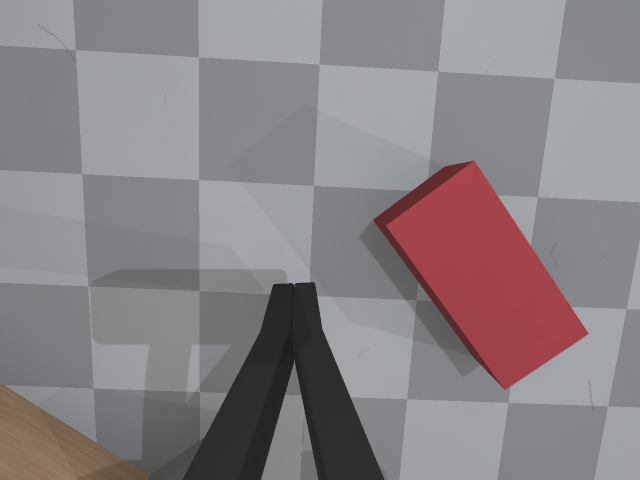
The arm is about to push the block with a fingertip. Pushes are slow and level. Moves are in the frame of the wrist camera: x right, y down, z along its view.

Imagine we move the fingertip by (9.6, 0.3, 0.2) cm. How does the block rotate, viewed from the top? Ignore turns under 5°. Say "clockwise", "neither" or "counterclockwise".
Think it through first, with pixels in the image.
The push goes from (295, 299) to (516, 305).
In the image, it goes mostly right.
The center of mass is at (473, 272).
The push's line passes below the center of mass.
Pushing right, below the center of mass, turns it counterclockwise.
Answer: counterclockwise
